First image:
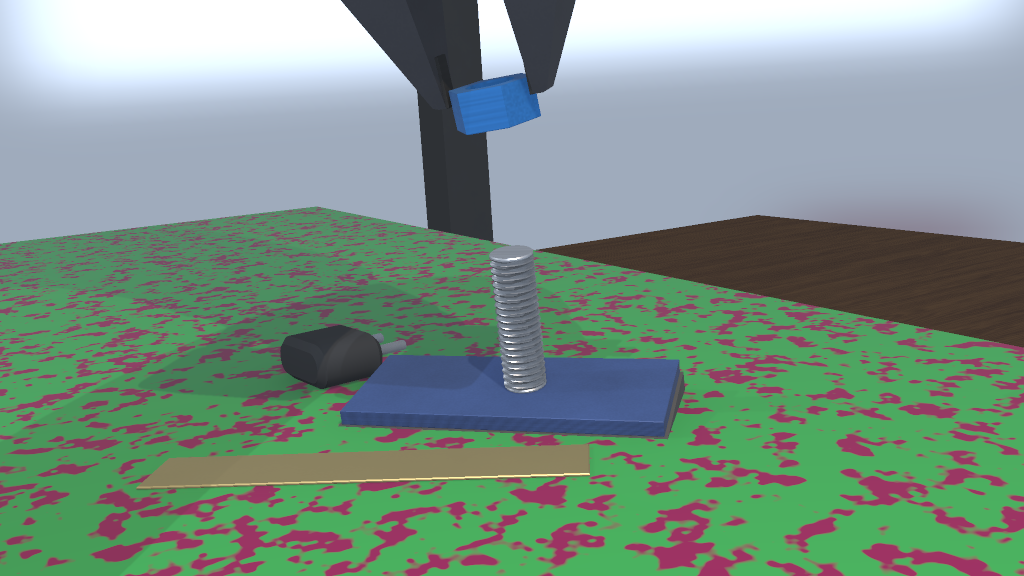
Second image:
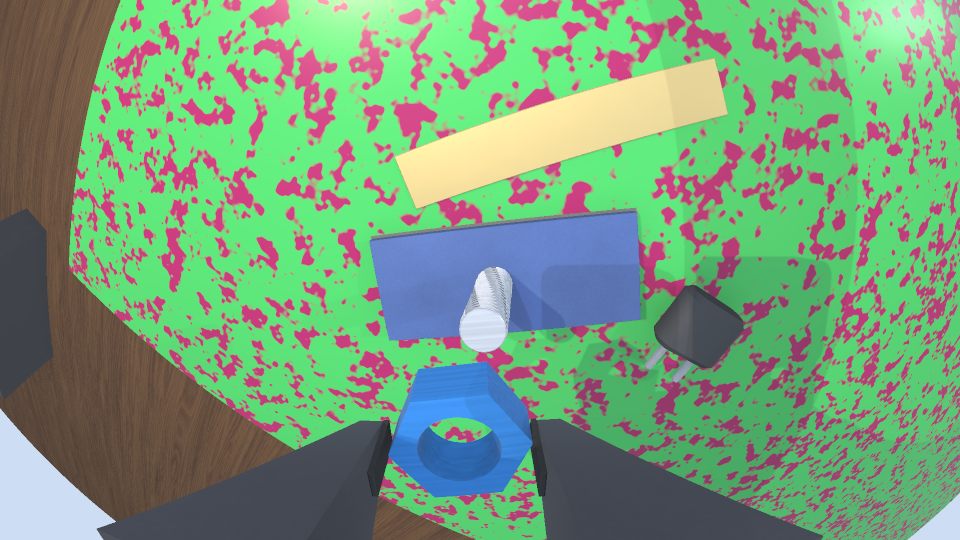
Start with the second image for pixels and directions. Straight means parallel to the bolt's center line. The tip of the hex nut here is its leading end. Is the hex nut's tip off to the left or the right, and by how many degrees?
The left, 6°
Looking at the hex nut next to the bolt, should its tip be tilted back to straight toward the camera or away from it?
Its tip should be tilted back toward the camera.
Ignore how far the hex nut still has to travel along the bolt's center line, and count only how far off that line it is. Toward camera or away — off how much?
0.9 mm away from the camera.
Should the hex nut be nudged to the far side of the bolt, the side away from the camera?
No
